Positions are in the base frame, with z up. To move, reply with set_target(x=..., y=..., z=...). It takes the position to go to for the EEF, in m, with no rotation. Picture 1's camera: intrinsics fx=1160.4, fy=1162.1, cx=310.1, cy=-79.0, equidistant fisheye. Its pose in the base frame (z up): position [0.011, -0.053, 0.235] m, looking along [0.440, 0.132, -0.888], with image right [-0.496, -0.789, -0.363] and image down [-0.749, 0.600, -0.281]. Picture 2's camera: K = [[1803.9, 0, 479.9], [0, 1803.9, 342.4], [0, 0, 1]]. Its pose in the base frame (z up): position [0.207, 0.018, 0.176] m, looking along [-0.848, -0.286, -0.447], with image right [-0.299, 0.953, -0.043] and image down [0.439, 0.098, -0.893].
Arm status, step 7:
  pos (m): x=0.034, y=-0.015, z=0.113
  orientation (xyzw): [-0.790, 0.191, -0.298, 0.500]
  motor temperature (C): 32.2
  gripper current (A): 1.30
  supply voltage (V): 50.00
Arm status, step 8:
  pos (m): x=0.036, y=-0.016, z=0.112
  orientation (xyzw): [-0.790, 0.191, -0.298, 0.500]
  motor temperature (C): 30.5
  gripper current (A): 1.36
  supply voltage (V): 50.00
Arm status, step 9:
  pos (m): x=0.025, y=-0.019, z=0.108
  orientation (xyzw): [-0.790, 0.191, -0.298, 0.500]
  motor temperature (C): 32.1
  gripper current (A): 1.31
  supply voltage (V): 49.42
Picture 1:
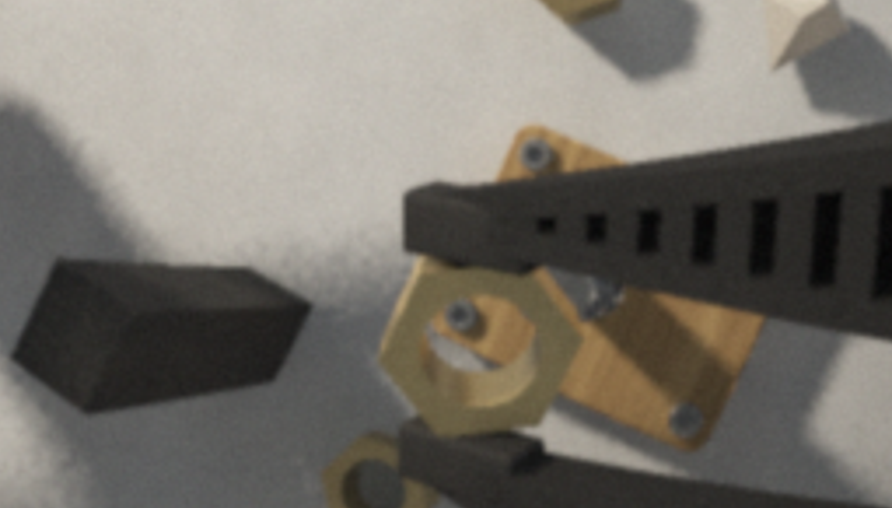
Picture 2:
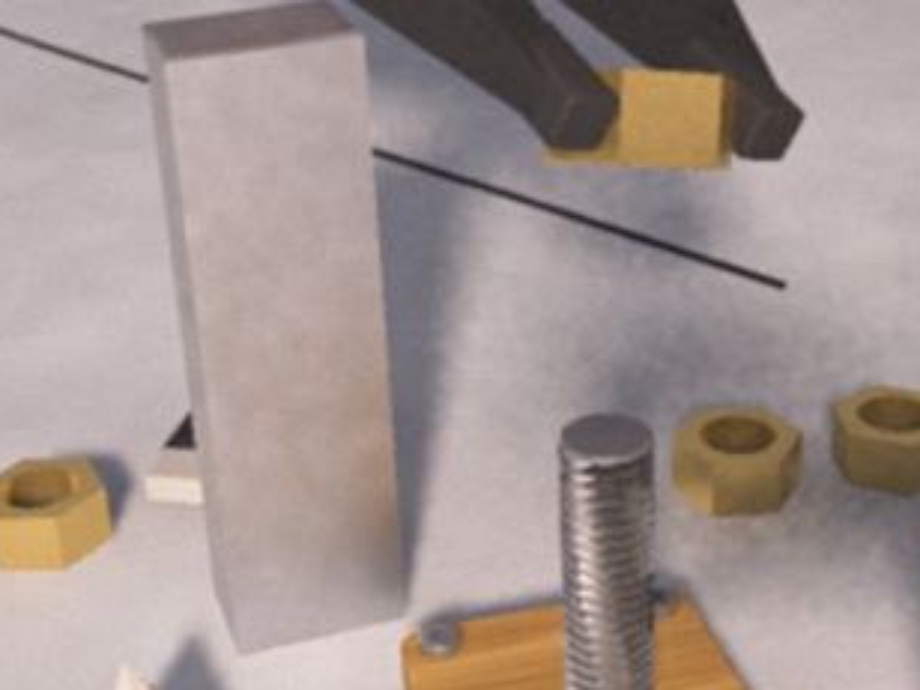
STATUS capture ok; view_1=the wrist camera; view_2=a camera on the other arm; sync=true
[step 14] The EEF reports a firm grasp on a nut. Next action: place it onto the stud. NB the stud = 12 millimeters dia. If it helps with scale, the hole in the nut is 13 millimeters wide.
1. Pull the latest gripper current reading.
1.31 A

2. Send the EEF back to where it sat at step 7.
set_target(x=0.034, y=-0.015, z=0.113)

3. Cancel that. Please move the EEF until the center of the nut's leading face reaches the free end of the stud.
set_target(x=0.026, y=-0.023, z=0.074)
